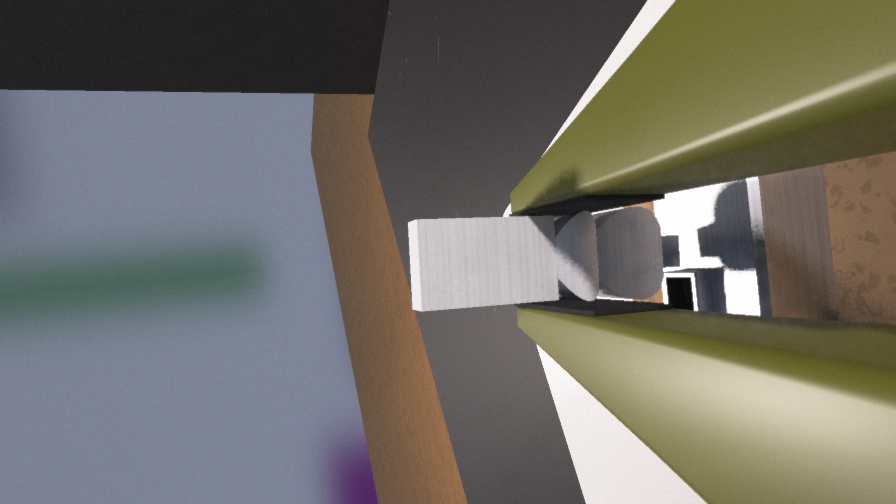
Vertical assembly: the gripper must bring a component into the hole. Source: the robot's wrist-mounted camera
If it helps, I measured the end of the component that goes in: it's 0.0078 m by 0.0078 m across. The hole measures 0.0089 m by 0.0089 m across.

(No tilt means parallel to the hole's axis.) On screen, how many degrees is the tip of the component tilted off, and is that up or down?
3°, down
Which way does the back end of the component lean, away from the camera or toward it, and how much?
Away from the camera, 2 degrees.
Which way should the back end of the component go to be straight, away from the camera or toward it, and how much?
Toward the camera, 2 degrees.
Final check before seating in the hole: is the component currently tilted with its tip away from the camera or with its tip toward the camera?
It is tilted with its tip 2° toward the camera.
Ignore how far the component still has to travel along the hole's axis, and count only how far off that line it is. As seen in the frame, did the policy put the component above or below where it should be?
Above
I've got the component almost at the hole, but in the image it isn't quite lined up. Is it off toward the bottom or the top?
top
